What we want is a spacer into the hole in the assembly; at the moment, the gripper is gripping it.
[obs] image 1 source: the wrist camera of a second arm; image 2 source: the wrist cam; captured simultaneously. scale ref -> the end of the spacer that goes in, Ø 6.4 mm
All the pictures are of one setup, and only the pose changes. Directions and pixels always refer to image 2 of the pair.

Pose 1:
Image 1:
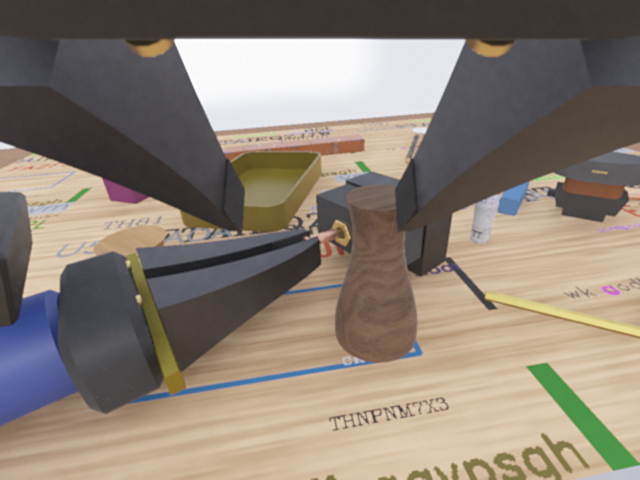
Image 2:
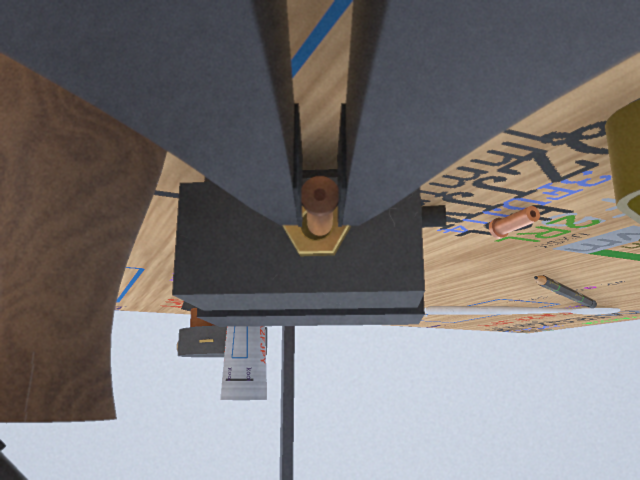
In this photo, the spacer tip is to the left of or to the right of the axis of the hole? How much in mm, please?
right, 1 mm
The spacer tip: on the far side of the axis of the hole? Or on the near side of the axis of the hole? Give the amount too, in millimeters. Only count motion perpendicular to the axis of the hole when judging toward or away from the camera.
near side, 1 mm
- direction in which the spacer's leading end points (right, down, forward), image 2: [0.00, 0.26, 0.97]
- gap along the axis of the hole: 3 mm

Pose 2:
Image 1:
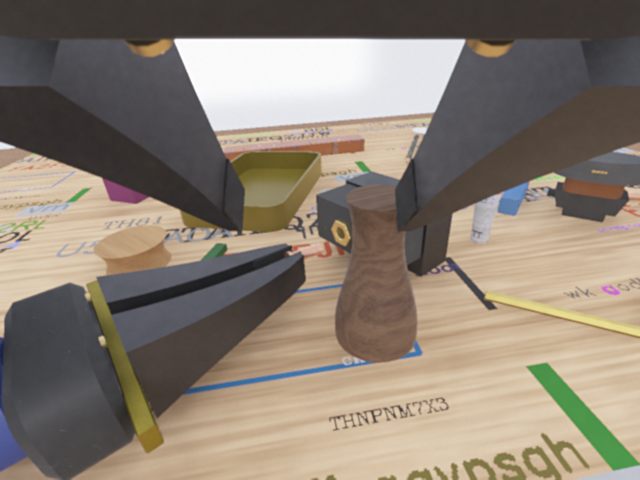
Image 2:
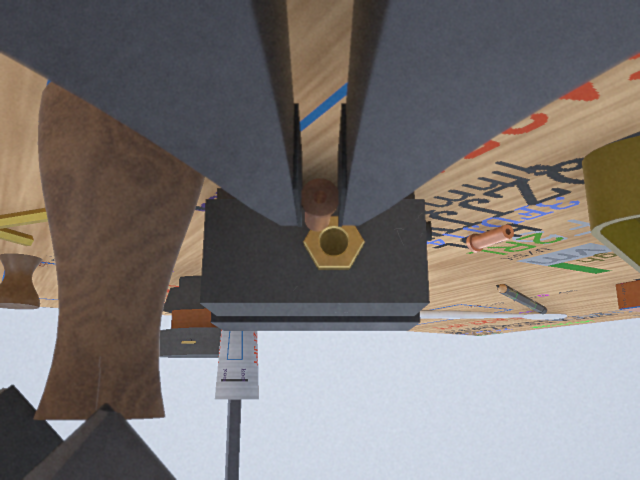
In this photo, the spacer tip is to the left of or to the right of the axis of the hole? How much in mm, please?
left, 5 mm
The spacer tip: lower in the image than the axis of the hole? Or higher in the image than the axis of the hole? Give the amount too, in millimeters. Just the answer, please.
0 mm
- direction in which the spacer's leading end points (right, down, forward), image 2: [-0.03, 0.18, 0.98]
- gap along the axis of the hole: 21 mm

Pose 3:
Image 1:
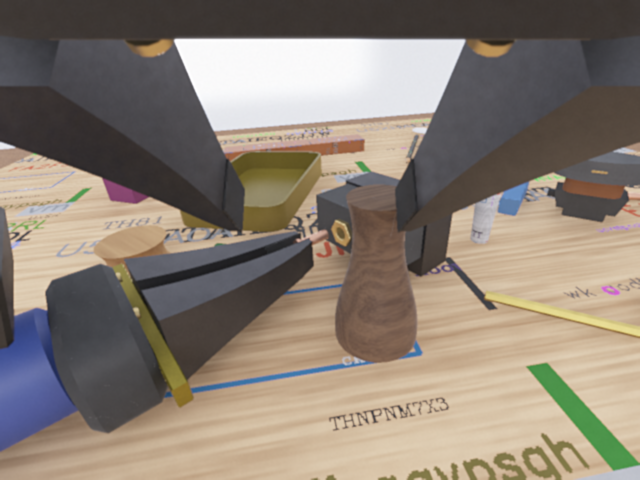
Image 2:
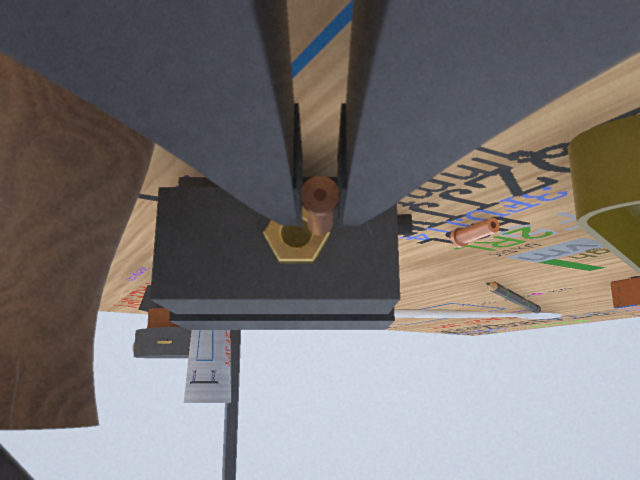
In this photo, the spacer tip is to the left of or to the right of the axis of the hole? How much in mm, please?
right, 6 mm
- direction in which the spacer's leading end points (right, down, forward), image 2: [0.00, 0.26, 0.97]
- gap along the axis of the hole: 7 mm
